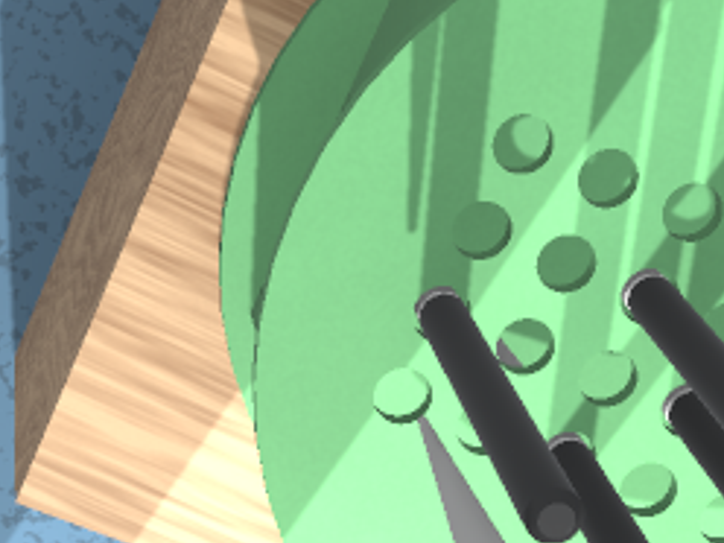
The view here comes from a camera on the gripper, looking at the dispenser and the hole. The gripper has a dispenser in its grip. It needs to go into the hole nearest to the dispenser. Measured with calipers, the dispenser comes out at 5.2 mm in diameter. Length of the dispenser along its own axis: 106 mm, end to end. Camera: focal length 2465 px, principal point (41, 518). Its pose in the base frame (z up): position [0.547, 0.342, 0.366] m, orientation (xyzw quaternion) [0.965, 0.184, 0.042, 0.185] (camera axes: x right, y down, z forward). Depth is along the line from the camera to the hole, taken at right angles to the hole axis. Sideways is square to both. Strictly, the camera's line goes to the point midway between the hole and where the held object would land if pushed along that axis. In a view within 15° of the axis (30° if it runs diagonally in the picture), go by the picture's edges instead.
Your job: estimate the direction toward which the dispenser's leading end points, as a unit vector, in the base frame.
[0.02, -0.01, -1.00]

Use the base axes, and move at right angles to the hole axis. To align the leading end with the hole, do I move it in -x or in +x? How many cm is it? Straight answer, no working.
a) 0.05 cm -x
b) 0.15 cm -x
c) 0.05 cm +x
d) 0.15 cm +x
d

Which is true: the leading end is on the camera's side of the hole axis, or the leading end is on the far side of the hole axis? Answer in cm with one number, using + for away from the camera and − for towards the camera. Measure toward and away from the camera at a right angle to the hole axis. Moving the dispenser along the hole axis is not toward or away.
-0.27

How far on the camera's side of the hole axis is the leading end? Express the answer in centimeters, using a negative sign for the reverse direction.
0.27

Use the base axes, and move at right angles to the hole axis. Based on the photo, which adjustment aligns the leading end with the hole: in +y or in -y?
-y

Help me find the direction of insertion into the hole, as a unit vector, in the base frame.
[0.00, 0.00, -1.00]

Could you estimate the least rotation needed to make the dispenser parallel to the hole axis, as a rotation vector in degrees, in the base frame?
[1, 1, 0]

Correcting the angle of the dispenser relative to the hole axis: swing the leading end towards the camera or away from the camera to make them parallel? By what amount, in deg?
towards, 1.3°

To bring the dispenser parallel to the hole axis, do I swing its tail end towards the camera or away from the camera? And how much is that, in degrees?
away, 1.3°

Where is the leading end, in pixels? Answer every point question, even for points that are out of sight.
(422, 420)

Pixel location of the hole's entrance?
(402, 396)

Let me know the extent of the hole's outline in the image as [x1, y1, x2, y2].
[373, 368, 432, 424]

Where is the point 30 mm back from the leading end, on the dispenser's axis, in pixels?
(470, 524)

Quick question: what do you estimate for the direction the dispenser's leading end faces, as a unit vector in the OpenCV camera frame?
[0.00, -0.35, 0.93]

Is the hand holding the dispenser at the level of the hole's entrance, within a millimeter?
no

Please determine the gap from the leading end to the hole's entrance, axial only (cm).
1.59 cm

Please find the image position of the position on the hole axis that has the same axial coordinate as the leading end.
(425, 446)

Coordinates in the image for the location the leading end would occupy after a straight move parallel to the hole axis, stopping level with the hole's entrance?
(399, 371)
